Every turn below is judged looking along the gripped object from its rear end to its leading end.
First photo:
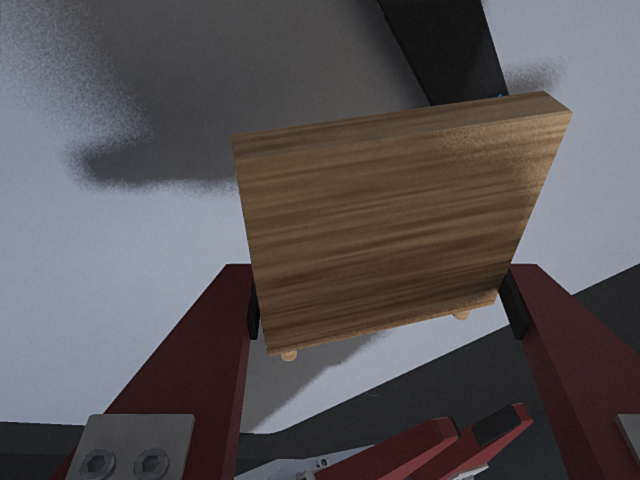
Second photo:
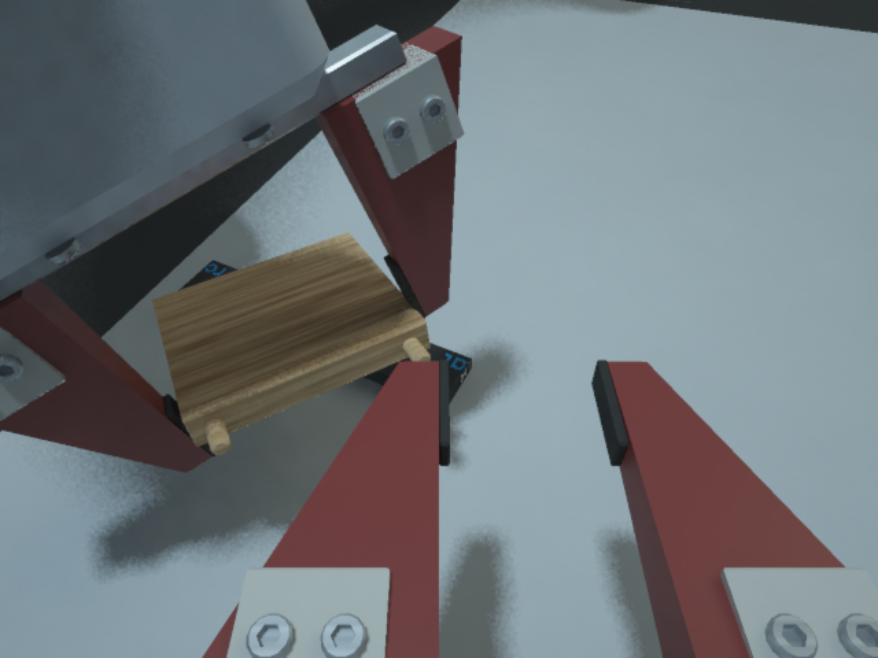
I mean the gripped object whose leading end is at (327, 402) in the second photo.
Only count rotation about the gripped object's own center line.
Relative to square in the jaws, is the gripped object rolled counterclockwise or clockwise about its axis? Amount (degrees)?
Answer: counterclockwise, 15 deg
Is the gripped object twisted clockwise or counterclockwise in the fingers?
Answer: counterclockwise
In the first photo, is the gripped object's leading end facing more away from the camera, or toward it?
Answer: away
